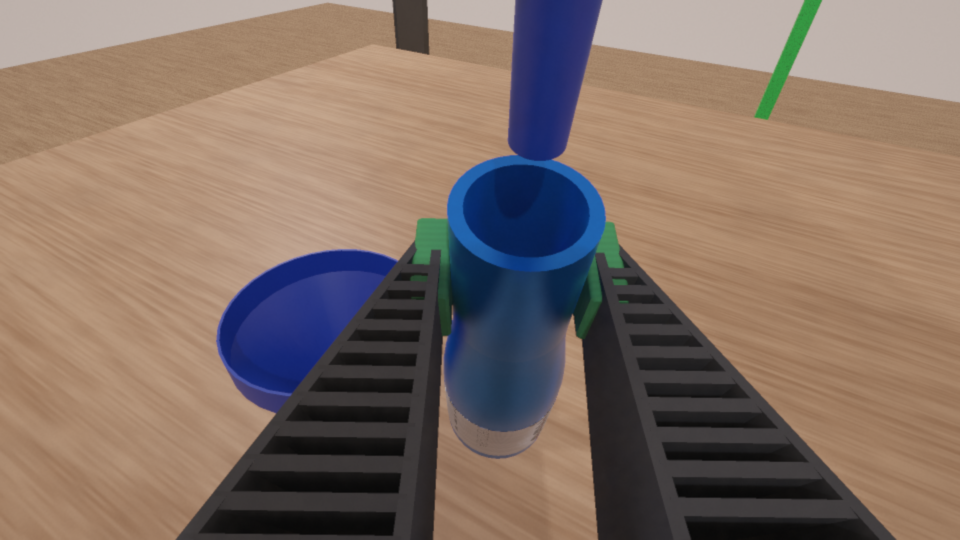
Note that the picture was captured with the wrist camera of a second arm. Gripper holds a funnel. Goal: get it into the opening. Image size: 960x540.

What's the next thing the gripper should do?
It's lined up and straight, so push it straight in.
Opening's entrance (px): (526, 207)
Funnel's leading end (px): (537, 141)
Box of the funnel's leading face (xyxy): [507, 122, 566, 161]
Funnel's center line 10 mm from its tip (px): (548, 65)
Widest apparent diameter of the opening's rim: 127 px
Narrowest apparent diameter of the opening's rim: 92 px
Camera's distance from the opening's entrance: 6.4 cm
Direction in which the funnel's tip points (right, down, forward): [-0.02, 0.58, 0.81]
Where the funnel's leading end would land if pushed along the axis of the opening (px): (528, 198)
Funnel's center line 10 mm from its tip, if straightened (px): (548, 65)
